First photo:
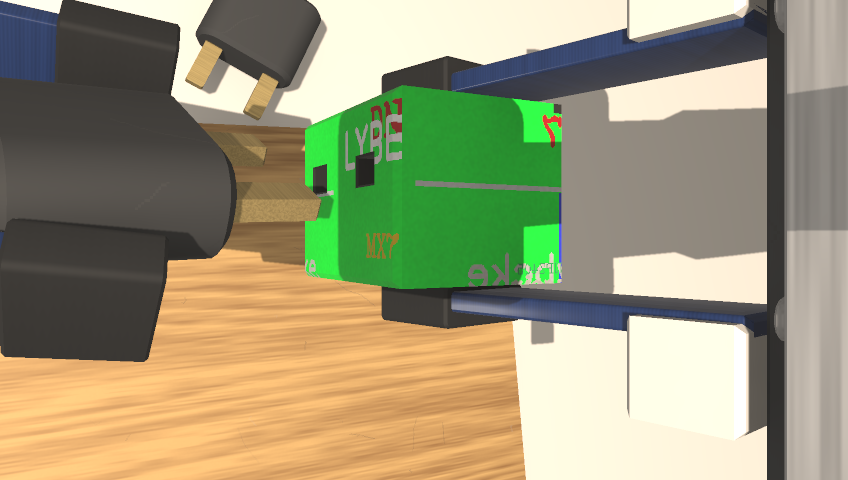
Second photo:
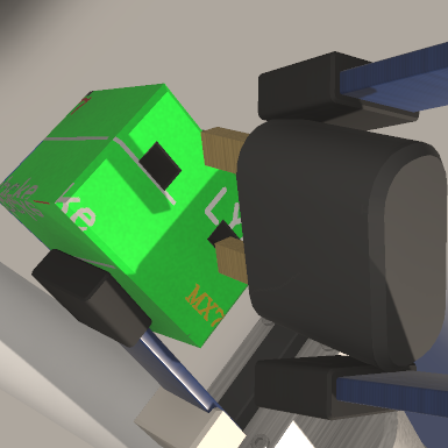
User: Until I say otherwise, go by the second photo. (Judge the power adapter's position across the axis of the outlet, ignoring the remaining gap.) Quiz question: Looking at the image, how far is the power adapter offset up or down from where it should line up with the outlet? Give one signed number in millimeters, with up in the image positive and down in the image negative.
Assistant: +1 mm
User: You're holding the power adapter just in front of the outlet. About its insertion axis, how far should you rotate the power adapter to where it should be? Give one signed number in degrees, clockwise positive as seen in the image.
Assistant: -29°
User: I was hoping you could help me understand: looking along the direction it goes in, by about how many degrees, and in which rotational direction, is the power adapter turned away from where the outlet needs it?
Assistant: 29° clockwise
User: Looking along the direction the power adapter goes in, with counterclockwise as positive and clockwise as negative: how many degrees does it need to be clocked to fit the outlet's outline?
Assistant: 29°
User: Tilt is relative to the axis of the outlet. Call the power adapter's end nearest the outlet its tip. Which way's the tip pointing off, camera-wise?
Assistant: Toward the camera.
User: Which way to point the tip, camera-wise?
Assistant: Away from the camera.
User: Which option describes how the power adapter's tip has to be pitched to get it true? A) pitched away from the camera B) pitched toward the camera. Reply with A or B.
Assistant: A
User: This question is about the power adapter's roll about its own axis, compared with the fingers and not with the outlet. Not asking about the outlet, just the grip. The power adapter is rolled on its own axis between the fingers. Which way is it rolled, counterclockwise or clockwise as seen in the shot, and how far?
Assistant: Counterclockwise, 23°
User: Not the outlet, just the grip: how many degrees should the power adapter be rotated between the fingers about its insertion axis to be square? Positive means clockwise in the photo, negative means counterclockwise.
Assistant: 23°
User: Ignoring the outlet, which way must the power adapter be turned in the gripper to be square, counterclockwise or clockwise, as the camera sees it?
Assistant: It must be turned clockwise in the gripper.
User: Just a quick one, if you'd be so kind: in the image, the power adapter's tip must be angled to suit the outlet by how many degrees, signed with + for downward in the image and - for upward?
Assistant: +8°
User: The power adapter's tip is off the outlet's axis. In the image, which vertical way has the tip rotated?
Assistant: Up
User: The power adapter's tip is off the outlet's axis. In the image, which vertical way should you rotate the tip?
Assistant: Down
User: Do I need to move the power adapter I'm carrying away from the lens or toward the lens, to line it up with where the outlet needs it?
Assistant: I need to move it away from the lens.
